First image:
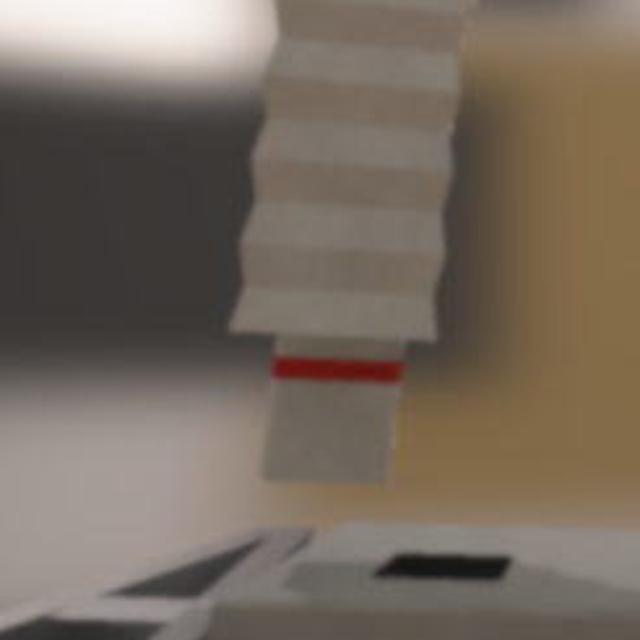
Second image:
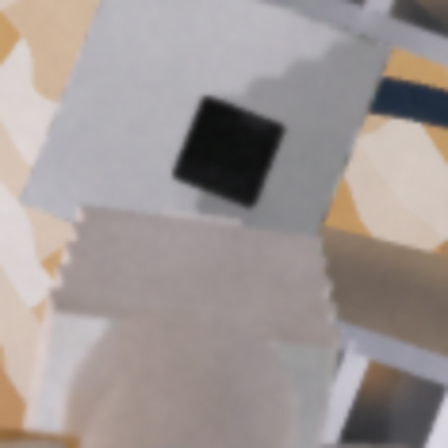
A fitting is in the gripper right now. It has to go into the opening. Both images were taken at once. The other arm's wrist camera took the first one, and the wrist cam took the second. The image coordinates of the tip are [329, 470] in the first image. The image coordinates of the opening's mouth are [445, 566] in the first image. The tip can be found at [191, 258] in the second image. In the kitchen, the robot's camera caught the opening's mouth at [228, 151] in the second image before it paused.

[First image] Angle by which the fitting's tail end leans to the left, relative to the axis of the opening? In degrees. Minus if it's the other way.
-1.0

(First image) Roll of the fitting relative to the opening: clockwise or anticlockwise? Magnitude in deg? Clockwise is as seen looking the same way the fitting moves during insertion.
11.7 degrees anticlockwise

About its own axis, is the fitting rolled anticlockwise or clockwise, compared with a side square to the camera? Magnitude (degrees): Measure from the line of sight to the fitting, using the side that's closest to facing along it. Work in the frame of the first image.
3.5 degrees clockwise

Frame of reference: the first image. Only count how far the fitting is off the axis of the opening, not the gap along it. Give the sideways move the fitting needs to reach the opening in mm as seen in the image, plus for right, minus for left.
+7.6 mm

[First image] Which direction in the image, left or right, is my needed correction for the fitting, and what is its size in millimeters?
Right, 7.6 mm

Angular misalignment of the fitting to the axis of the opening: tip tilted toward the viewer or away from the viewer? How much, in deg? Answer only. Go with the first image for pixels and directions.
4.9 degrees away

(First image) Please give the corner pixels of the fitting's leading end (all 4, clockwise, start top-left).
[275, 457], [392, 460], [388, 485], [257, 482]

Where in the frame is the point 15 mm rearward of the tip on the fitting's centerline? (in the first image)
[357, 229]

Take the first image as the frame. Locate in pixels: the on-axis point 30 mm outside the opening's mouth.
[479, 94]

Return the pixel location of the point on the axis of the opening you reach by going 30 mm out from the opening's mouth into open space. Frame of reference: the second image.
[188, 267]

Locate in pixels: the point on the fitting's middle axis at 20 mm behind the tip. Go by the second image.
[184, 350]

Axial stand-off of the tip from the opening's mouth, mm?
5.3 mm

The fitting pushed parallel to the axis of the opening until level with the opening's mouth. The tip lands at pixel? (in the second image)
[198, 237]

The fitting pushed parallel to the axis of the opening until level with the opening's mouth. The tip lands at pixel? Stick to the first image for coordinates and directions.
[319, 563]

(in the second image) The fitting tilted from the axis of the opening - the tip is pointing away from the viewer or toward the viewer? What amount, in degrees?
1.8 degrees away
